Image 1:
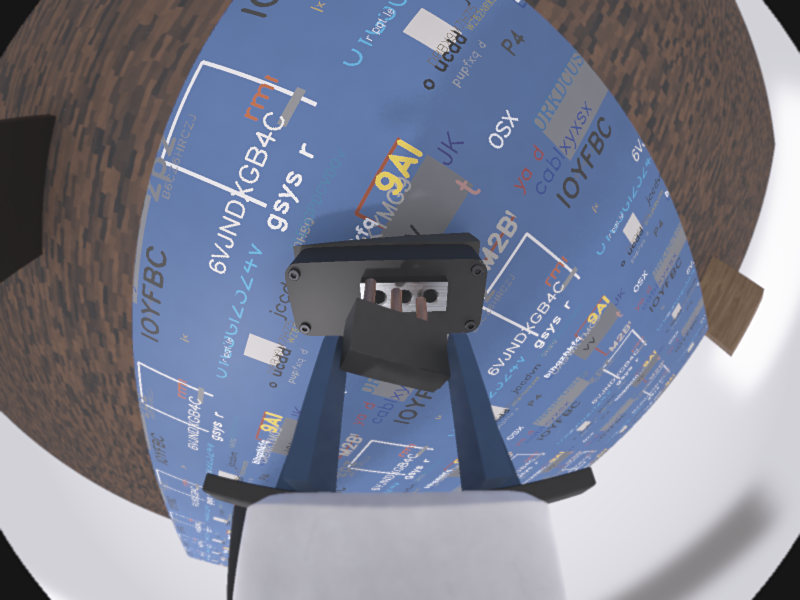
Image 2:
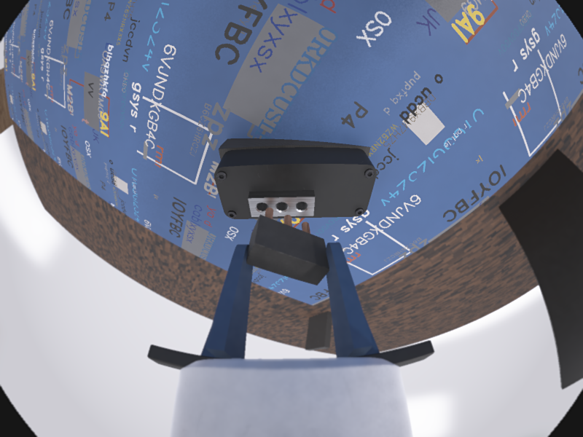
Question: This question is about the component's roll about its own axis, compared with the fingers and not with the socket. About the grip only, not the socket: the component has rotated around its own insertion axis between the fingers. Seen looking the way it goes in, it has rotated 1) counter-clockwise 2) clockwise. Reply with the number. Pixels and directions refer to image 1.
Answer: 2
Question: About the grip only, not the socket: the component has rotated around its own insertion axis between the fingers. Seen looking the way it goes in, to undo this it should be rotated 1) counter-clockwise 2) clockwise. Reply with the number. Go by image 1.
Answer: 1
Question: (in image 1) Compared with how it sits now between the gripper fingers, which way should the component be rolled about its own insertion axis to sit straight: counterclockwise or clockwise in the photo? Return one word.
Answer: counterclockwise
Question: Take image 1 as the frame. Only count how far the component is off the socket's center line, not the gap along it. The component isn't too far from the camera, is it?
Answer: No, it isn't.
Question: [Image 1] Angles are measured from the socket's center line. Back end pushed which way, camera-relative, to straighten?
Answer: Toward the camera.
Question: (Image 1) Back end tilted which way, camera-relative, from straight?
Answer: Away from the camera.
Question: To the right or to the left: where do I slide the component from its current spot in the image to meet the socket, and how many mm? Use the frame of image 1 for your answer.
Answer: To the right, 3 mm
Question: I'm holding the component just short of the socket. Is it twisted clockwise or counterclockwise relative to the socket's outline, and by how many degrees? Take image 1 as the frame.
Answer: Clockwise, 26 degrees.
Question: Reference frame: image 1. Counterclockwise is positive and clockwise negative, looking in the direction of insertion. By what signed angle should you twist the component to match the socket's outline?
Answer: +26°
